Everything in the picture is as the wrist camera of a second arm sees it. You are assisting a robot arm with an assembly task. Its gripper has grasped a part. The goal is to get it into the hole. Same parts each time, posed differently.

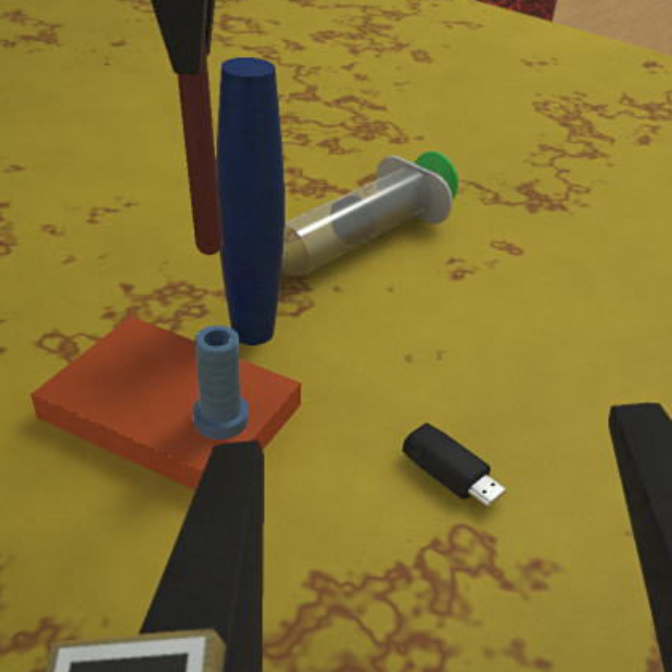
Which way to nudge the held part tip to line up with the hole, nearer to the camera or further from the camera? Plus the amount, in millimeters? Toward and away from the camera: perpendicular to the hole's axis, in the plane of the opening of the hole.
further, 2.5 mm
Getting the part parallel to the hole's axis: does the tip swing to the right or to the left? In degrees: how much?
left, 2 degrees
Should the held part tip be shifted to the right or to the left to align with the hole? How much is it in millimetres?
right, 0.4 mm
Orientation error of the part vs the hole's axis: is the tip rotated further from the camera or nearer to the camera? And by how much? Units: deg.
nearer, 8 degrees

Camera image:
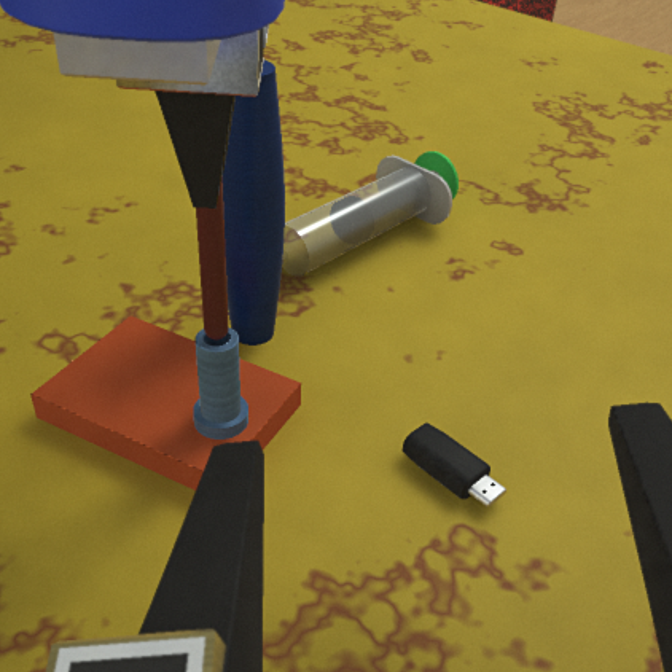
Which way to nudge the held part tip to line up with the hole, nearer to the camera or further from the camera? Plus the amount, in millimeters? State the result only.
0.0 mm
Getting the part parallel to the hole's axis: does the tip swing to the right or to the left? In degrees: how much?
0 degrees
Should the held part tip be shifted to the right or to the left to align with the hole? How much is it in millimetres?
0.0 mm
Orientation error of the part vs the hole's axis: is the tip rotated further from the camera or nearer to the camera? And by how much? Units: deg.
0 degrees

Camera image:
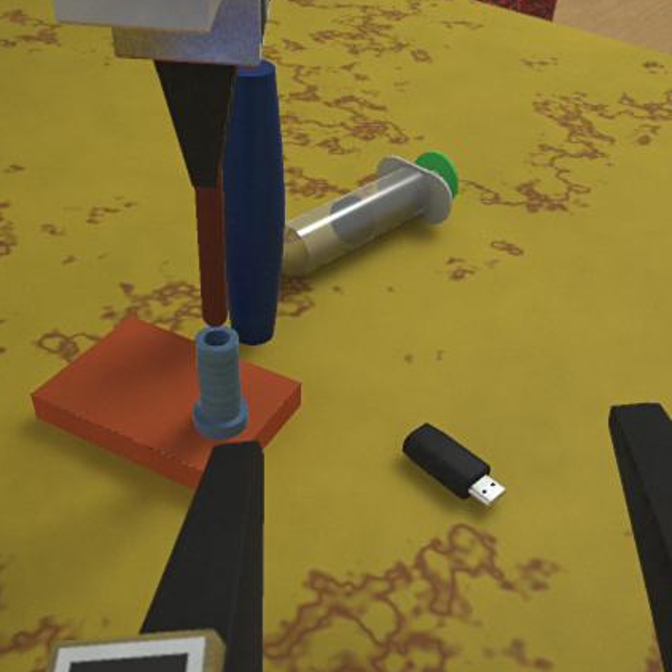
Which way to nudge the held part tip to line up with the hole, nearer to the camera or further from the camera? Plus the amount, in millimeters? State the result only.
further, 1.3 mm
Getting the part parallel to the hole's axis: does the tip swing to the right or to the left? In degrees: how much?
0 degrees
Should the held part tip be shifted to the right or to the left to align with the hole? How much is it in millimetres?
right, 0.2 mm
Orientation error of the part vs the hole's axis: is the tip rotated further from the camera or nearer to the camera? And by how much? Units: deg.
nearer, 1 degree

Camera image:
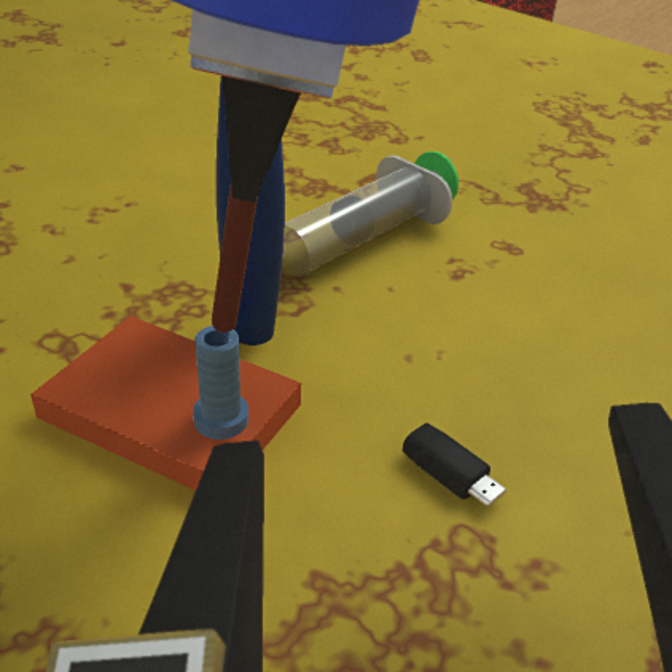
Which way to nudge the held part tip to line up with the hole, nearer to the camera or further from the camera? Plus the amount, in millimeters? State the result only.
further, 2.7 mm
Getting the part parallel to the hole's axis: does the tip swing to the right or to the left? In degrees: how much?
right, 9 degrees
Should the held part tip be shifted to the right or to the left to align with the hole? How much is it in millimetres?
left, 1.5 mm

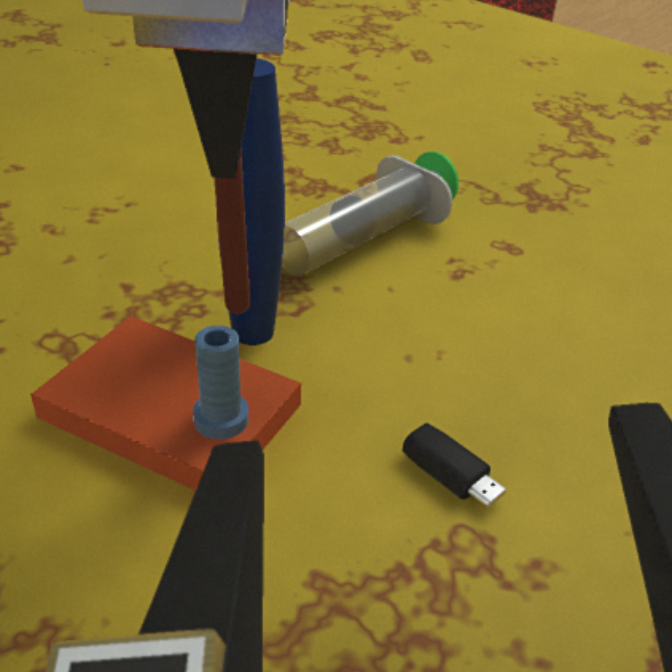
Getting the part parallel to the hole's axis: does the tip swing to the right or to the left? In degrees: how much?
left, 2 degrees
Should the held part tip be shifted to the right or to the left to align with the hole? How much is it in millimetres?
left, 5.5 mm
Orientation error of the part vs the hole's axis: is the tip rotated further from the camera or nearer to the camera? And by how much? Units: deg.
further, 2 degrees

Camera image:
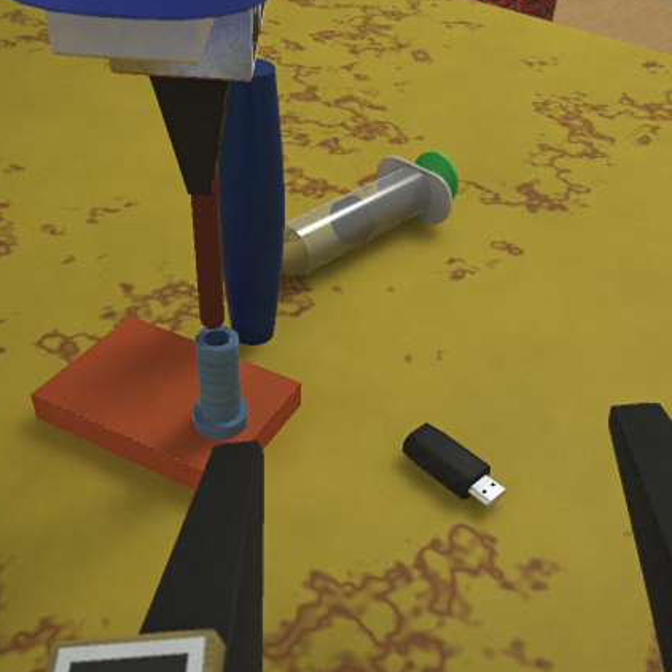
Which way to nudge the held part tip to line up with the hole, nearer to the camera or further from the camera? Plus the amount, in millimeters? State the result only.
nearer, 1.7 mm
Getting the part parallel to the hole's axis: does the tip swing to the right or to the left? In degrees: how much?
0 degrees
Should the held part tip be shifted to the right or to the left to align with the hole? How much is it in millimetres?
right, 0.8 mm
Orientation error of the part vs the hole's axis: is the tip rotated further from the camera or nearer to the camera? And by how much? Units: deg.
0 degrees

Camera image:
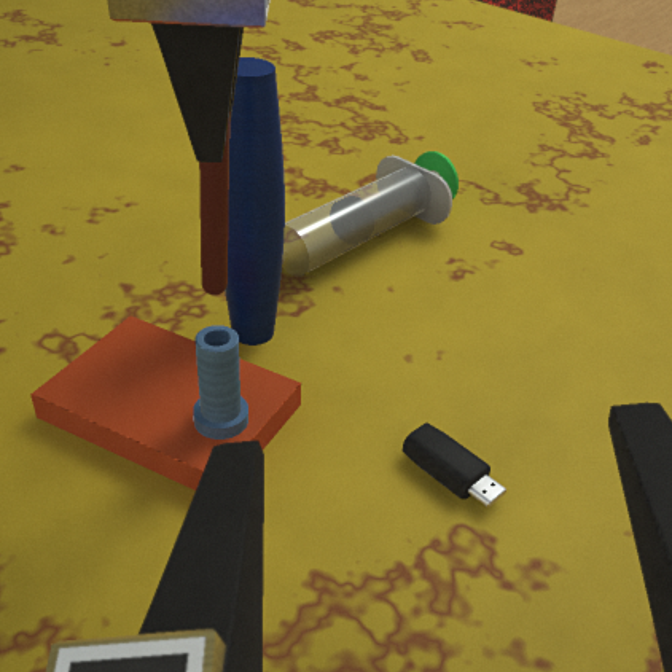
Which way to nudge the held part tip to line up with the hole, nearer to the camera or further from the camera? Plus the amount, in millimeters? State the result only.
nearer, 0.1 mm
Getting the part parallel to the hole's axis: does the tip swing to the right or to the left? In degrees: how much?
right, 2 degrees
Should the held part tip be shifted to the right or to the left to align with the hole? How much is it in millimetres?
0.0 mm
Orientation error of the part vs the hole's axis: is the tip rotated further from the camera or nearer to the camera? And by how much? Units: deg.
further, 7 degrees

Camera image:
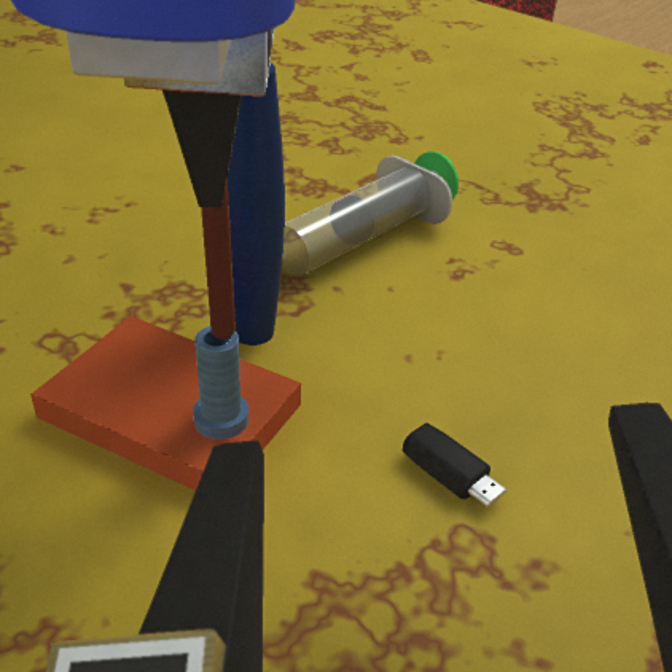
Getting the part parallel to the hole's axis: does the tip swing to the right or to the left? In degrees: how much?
left, 1 degree
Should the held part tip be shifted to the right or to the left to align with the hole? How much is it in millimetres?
left, 1.7 mm
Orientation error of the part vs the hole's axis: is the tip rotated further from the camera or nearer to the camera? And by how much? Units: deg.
0 degrees
